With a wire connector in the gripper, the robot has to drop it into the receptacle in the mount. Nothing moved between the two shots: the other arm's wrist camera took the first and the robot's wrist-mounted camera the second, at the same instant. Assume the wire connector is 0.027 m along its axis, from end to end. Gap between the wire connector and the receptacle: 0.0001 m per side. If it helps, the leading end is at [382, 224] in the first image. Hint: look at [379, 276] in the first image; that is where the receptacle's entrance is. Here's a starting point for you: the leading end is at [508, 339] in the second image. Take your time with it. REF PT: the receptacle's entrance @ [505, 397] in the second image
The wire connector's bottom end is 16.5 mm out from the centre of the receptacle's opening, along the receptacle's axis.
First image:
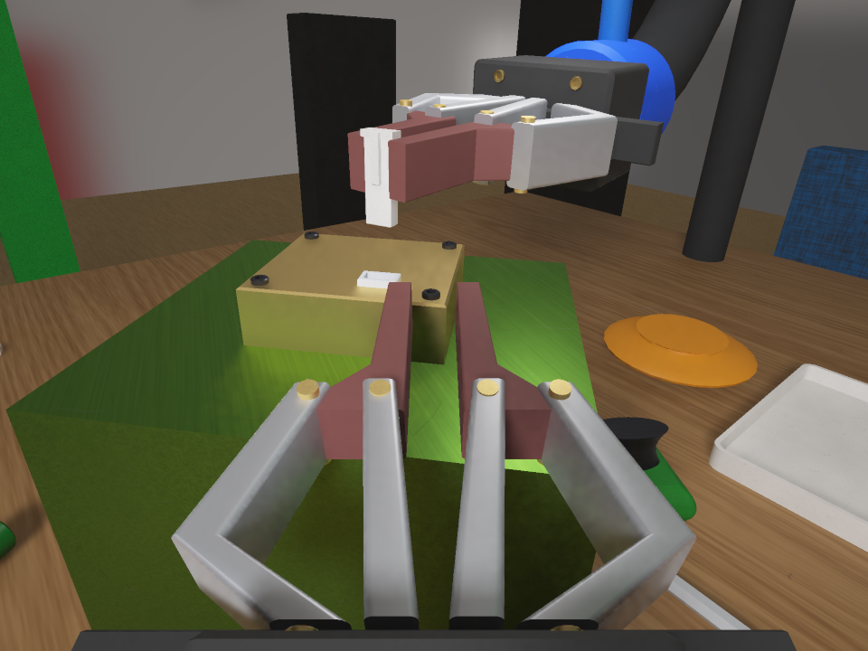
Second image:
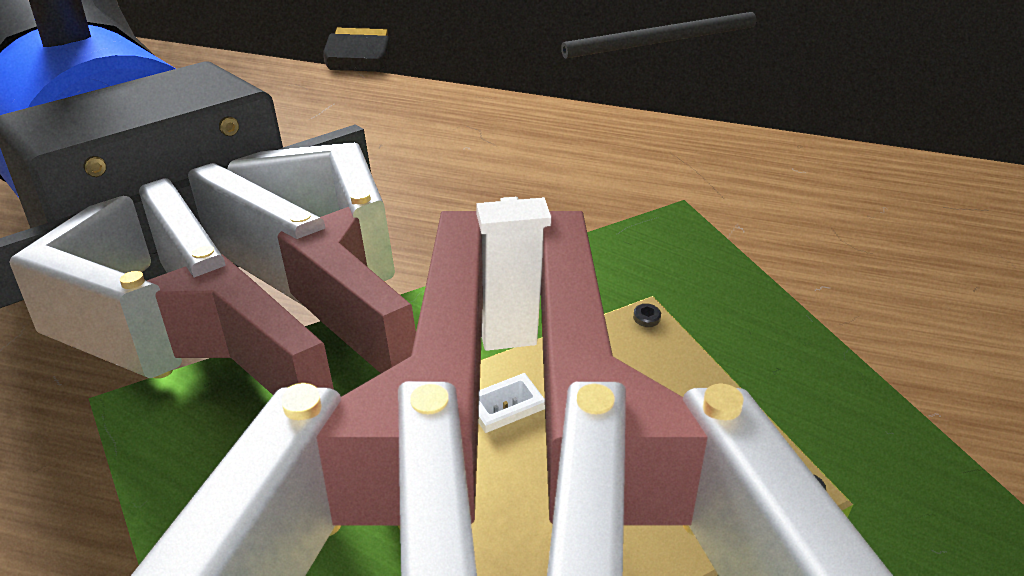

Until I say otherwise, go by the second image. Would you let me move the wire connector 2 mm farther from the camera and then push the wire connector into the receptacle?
No. Turn the wire connector 18.6 degrees counterclockwise, as seen from its tail end. Then make that move, and guide it straight in.
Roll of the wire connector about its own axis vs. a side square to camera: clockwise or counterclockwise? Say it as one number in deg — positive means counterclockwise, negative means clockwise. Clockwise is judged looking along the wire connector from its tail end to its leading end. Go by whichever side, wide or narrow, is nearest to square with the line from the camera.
11.6
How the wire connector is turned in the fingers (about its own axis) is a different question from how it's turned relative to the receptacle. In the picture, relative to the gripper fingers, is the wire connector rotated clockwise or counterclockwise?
It's rotated counterclockwise.
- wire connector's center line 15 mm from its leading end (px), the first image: [381, 174]
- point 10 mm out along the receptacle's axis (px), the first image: [378, 245]
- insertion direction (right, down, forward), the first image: [-0.03, 0.89, 0.45]
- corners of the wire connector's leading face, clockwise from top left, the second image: [480, 333], [532, 327], [537, 346], [484, 352]
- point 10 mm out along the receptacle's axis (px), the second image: [507, 358]
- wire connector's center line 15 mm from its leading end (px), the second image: [511, 272]
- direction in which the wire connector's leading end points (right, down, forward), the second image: [-0.03, 0.74, 0.67]
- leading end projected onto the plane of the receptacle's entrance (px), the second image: [506, 404]
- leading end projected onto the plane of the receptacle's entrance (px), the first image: [382, 274]
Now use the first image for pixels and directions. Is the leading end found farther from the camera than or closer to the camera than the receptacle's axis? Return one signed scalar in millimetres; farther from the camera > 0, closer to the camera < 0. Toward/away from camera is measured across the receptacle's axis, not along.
1
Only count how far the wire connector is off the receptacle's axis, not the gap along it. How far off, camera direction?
1 mm too far from the camera.
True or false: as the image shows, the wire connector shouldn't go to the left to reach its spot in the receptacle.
False
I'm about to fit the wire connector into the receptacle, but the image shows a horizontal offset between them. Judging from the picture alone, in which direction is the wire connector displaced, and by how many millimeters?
Right, 1 mm.
